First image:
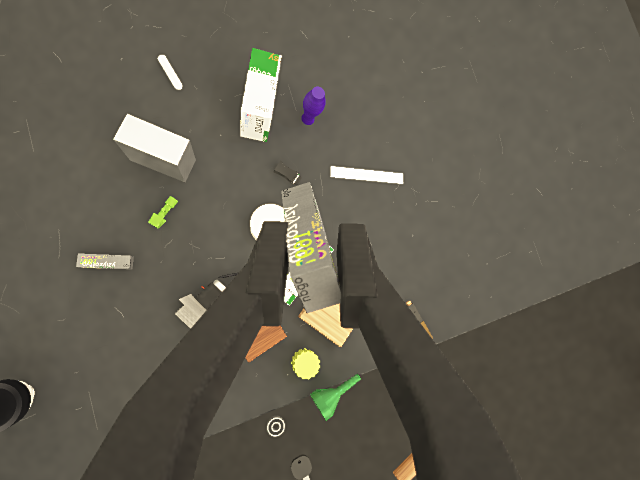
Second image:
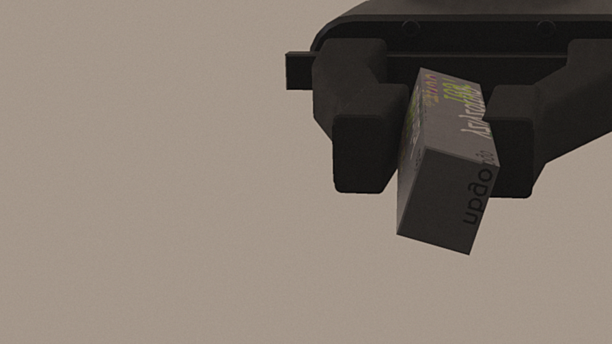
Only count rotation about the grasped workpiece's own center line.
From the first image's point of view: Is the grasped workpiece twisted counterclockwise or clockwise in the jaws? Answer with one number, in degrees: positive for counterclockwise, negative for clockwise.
18

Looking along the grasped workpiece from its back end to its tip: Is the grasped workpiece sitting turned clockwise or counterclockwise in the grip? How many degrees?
counterclockwise, 18°

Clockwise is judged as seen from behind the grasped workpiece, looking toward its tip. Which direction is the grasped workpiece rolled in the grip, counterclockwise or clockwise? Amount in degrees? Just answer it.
counterclockwise, 18°
